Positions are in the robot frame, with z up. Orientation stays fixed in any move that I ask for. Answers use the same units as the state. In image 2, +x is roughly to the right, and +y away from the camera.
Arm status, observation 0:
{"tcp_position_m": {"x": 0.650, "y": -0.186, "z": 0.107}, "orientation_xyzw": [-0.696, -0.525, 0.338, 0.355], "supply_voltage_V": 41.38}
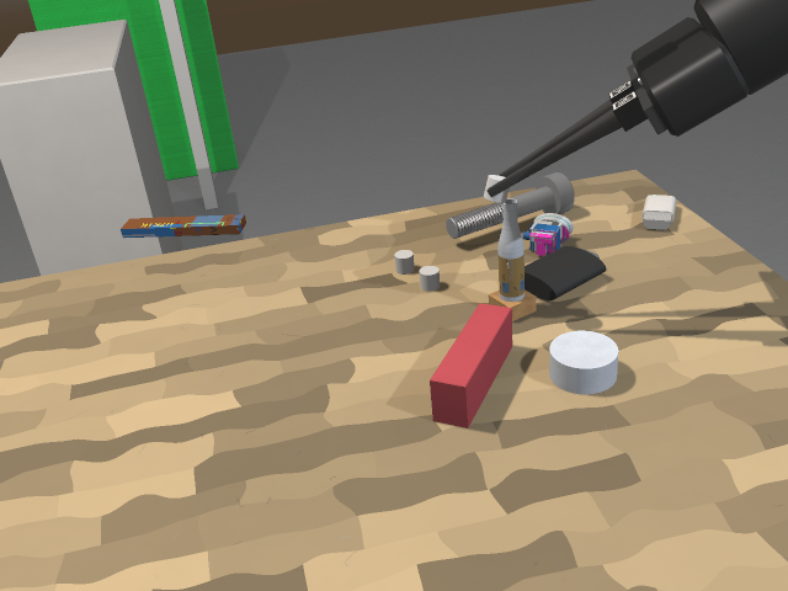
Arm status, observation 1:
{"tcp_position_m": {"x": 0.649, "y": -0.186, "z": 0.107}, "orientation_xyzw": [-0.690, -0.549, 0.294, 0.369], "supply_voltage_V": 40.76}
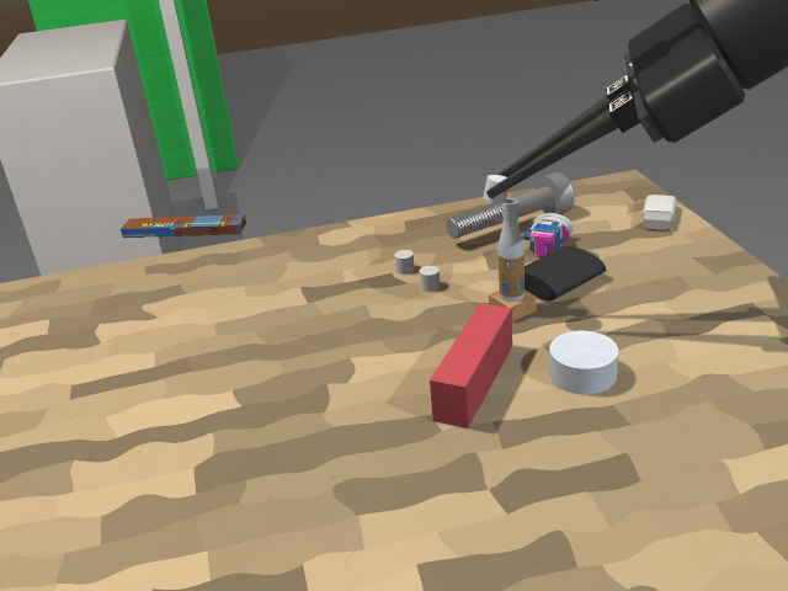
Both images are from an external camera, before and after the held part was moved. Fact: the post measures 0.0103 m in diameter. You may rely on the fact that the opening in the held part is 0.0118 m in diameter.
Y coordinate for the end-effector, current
-0.186
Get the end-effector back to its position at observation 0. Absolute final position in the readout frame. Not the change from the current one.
{"x": 0.650, "y": -0.186, "z": 0.107}
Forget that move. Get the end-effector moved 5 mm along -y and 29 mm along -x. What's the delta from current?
{"x": -0.029, "y": -0.005, "z": 0.000}
